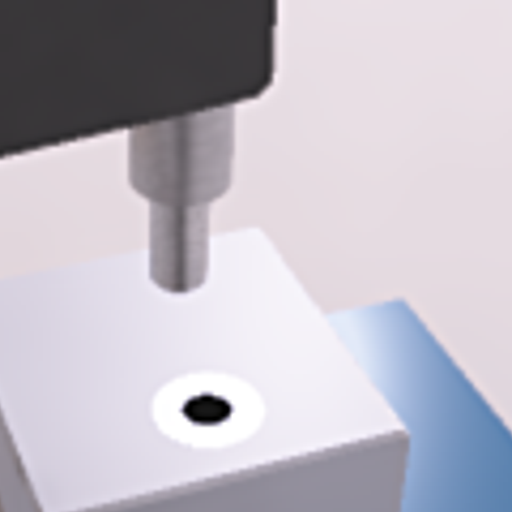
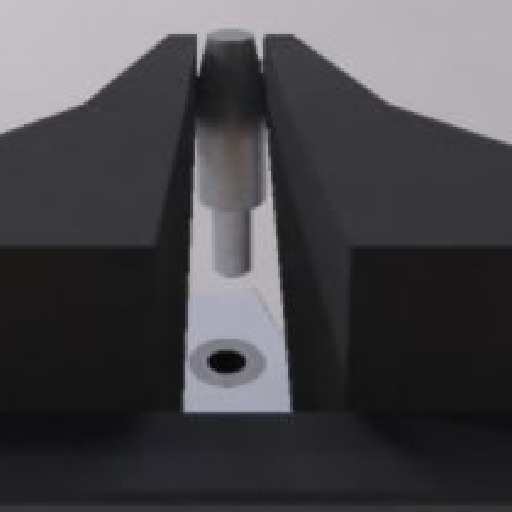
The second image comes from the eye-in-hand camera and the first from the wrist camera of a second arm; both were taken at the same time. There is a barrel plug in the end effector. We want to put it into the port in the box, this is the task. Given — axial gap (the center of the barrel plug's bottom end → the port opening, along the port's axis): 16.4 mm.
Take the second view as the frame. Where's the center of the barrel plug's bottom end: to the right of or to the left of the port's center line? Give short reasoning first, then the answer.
Tip at (232, 271), port at (226, 361)
Gap along the axis ≈ 16.4 mm
Pushed straight in, it lands at (232, 375)
Its miss has a component of 5.6 px to the right
Scale that way ≈ 6.98 px/mm
Offset = 5.6 / 6.98 = 0.8 mm
So: Right
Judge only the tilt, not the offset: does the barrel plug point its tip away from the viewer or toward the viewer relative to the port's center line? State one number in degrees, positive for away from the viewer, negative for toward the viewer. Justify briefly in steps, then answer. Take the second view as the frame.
If it were straight, the barrel plug would be seen about 59° from end-on
It's seen about 61° from end-on
Its top leans 61 - 59 = 2° away from the viewer, so its tip points toward the viewer
So: -2
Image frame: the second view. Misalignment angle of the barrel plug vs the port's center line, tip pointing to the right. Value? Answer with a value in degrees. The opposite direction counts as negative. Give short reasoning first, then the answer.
Tip at (232, 271)
30 mm back along its center line: (230, 62)
If it were straight, that would be at (233, 63)
The difference has a component of 3.1 px to the left
At about 7.64 px/mm, that's 3.1 / 7.64 = 0.4 mm
Its top leans asin(0.4 / 30) = 1° that way, so its tip points to the right
So: 1
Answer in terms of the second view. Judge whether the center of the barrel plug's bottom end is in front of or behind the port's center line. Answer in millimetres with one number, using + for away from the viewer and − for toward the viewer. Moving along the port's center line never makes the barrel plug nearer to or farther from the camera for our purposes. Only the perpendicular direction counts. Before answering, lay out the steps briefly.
The second view: tip at (232, 271), port at (226, 361)
The first view: tip at (178, 282), port at (207, 409)
Let g be the gap along the axis, d the offset away from the second view's camera, and s the offset to the right in the second view
s ≈ 0.8 mm
In the second view it looks 11.6 mm out along the axis: 0.81 g + 0.58 d = 11.6
In the first view it looks -2.9 mm across the axis (right is positive): 1.0 d + 0.08 s = -2.9
Solving: g = 16.4 mm, d = -3.0 mm
So: -3.0
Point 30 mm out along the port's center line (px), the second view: (227, 170)
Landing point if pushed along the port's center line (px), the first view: (179, 416)
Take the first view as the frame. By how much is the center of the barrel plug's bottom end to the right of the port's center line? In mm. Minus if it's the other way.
-2.9
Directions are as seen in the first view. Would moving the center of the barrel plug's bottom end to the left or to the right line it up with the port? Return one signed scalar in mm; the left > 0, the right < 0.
-2.9
